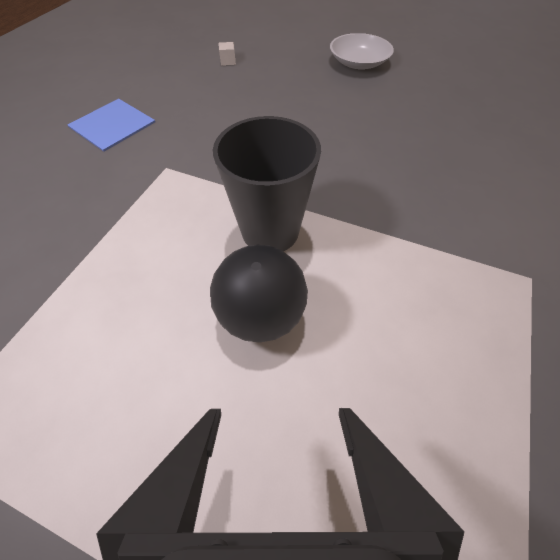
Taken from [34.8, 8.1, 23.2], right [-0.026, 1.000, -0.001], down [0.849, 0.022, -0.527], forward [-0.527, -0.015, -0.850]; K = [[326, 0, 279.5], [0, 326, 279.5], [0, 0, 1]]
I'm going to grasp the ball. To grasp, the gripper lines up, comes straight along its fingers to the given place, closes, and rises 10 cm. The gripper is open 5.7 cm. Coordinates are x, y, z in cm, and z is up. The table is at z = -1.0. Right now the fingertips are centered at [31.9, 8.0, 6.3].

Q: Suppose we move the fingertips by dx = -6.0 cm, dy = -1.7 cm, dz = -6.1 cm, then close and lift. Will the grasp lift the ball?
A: No

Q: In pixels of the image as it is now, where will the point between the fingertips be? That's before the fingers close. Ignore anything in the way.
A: [259, 340]
